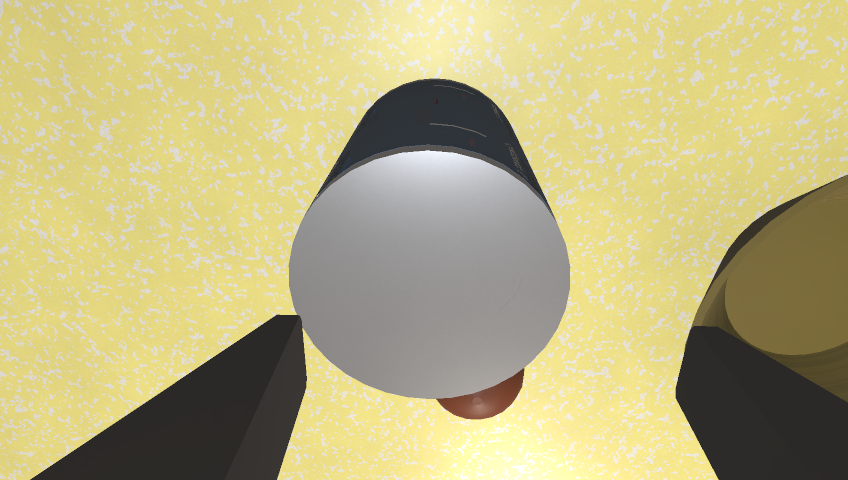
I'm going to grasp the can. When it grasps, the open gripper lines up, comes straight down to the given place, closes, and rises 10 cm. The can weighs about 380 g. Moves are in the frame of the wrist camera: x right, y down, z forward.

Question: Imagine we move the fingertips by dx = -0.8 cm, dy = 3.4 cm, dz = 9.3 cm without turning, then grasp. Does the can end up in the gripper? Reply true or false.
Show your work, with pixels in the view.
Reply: Open fingertips: (337, 398) and (530, 404)
Their height above the table: 9.0 cm
Way in: clear.
Between the pads: nothing. They close 1.0 cm to the side of it.
Answer: false

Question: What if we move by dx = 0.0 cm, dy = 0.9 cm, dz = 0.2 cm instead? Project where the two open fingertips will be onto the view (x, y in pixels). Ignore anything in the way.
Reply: (306, 397) and (677, 408)

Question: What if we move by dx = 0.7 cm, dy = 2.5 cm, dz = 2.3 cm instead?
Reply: (359, 448) and (666, 458)

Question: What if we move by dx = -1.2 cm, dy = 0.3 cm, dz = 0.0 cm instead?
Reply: (234, 366) and (611, 377)

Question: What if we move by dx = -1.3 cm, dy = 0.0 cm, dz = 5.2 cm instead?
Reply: (294, 311) and (541, 318)

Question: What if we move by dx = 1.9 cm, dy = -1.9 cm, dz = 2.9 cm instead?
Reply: (415, 242) and (708, 249)

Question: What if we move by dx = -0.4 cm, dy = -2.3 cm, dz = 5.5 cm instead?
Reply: (331, 225) and (573, 231)
